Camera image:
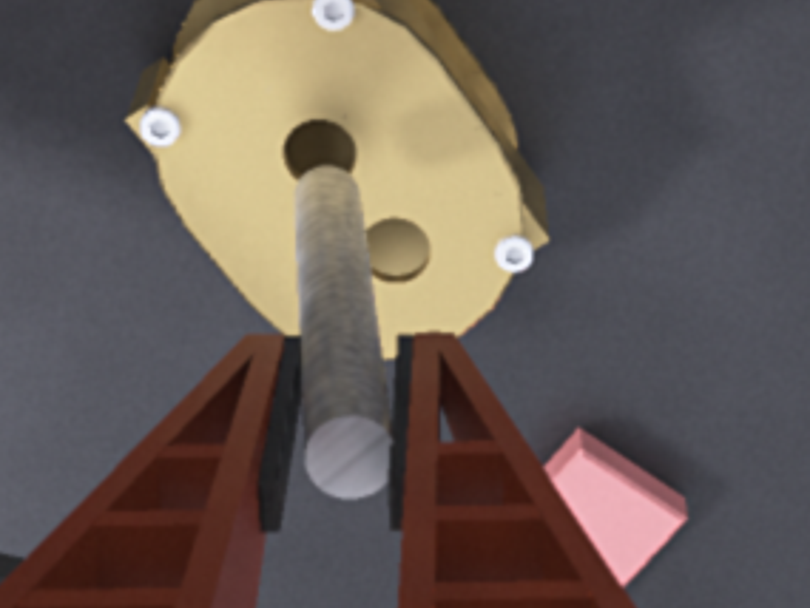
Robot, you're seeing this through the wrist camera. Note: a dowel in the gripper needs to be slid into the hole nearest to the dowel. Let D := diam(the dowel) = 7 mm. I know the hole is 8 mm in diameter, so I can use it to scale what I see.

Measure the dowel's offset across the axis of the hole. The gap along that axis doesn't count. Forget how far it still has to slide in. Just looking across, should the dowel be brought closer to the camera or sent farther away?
closer
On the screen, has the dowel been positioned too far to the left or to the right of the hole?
It has been positioned too far to the right.
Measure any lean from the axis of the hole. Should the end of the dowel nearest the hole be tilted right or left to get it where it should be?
right
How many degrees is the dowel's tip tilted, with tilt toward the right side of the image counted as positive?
-3°
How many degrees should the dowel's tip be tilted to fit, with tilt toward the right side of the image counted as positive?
3°
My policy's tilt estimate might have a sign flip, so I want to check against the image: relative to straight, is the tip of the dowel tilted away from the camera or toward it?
The tip is tilted away from the camera.
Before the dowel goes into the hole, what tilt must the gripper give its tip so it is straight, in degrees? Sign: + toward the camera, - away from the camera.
+6°
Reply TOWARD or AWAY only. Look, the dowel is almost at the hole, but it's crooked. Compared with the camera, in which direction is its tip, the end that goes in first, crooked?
AWAY
